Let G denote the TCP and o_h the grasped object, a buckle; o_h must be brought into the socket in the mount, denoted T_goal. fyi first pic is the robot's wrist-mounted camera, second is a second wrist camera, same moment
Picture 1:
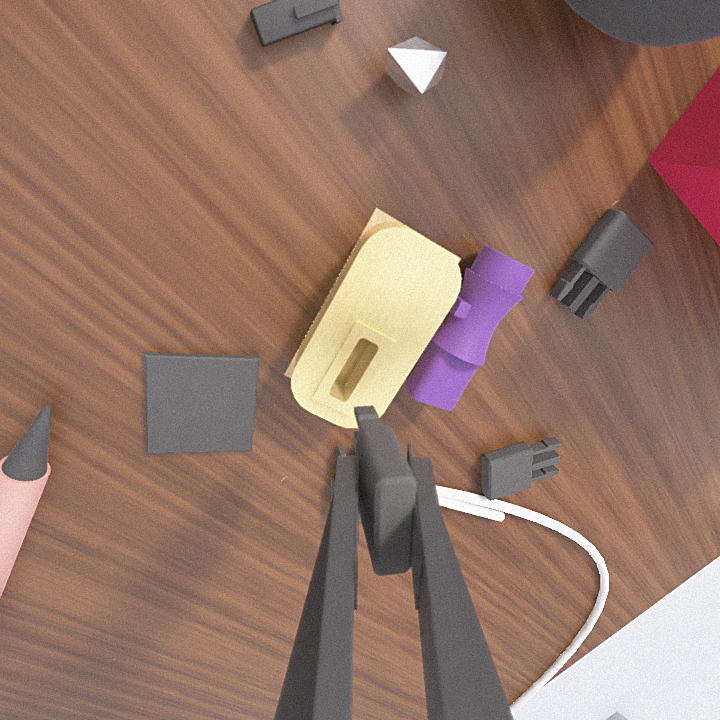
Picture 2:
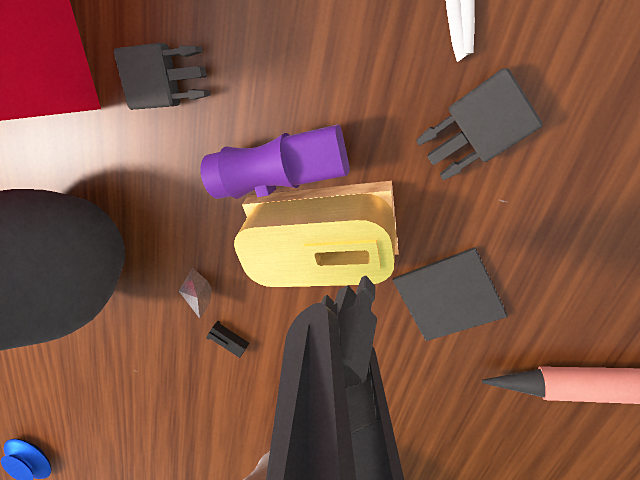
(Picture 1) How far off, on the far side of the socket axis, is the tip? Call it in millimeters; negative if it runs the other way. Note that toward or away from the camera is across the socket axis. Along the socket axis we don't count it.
+9.9
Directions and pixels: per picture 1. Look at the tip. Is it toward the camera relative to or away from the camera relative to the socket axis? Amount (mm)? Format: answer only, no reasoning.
away, 9.9 mm
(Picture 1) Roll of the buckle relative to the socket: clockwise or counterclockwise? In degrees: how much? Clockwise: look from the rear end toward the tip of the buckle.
counterclockwise, 29.4°
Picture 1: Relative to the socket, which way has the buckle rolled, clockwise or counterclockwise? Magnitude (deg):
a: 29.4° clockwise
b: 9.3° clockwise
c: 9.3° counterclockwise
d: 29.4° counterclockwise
d
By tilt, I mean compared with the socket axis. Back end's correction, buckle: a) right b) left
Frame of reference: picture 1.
b
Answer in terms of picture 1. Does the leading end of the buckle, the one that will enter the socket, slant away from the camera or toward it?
toward
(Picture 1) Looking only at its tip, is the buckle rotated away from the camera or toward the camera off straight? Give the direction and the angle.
Toward the camera, 1.8°
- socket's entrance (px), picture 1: (353, 370)
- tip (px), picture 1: (363, 436)
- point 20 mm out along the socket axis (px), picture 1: (355, 395)
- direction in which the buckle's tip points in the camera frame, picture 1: [-0.18, -0.36, 0.92]
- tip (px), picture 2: (348, 292)
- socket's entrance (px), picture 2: (342, 258)
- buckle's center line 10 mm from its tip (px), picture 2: (343, 311)
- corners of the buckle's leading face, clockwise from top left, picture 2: (322, 296), (365, 274), (376, 287), (332, 307)
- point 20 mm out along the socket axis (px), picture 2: (334, 291)
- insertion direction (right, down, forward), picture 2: [0.19, -0.61, 0.77]
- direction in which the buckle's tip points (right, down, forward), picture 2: [0.25, -0.52, 0.82]
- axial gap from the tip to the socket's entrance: 26.9 mm
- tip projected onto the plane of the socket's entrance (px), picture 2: (357, 245)
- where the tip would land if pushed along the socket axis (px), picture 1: (359, 397)
